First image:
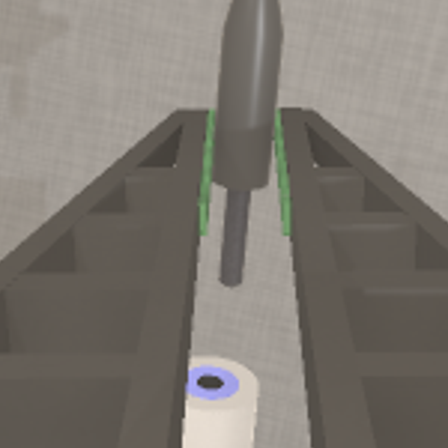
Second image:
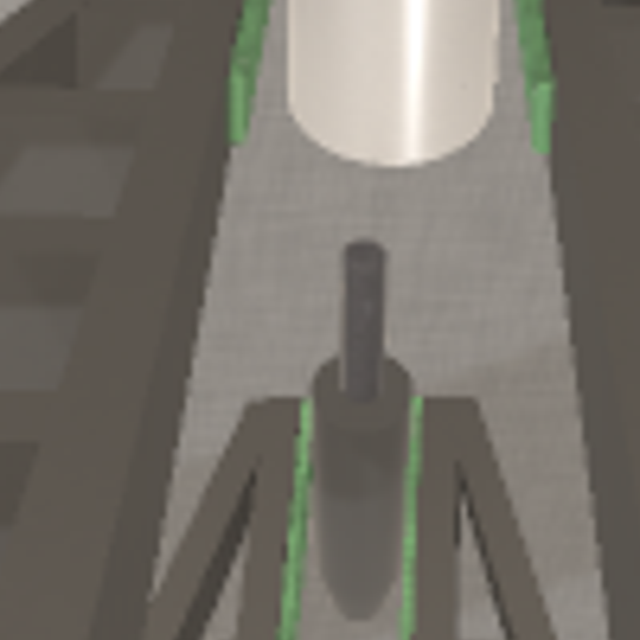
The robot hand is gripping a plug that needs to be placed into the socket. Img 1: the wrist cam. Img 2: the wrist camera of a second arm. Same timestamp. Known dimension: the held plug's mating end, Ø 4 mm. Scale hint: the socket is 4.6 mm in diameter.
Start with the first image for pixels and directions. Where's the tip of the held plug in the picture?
(230, 283)

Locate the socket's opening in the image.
(210, 382)

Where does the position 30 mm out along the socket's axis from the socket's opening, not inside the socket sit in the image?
(224, 216)

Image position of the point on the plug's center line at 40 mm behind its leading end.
(252, 42)

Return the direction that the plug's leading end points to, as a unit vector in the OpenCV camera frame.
[-0.08, 0.95, 0.29]

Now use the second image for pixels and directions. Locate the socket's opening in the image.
(390, 92)

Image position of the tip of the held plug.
(364, 251)

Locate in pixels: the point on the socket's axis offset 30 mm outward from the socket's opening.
(384, 345)

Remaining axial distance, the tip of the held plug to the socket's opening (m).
0.0184 m

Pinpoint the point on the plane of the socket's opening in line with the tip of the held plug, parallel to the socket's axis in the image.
(366, 90)

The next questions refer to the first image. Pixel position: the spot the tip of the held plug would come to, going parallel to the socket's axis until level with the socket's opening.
(221, 382)

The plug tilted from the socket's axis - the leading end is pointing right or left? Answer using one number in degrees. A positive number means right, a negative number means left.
0
